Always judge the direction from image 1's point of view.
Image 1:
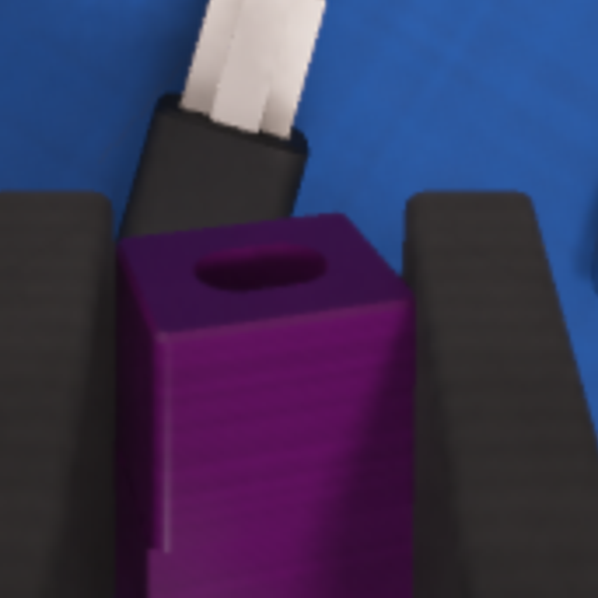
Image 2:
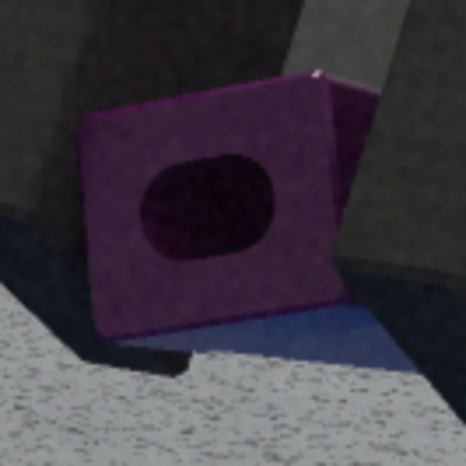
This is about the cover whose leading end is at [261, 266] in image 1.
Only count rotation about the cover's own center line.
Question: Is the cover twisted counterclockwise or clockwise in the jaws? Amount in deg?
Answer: 17.0° counterclockwise

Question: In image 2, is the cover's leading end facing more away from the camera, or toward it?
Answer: toward

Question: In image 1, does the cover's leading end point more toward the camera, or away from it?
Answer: toward
